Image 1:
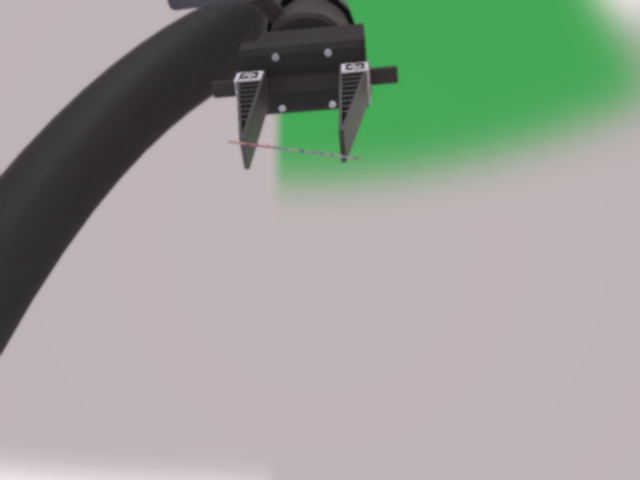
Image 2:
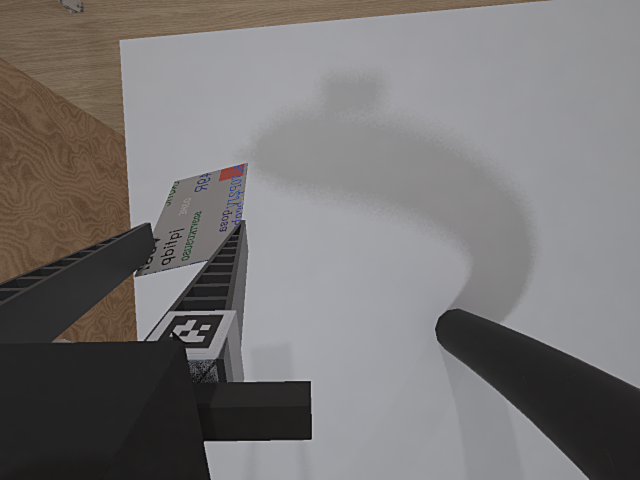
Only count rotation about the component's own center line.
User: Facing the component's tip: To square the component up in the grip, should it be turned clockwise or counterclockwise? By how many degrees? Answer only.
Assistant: counterclockwise, 12°
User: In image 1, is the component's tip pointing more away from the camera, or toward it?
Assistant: toward
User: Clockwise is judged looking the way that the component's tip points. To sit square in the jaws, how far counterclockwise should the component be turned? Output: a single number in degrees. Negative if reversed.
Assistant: -12
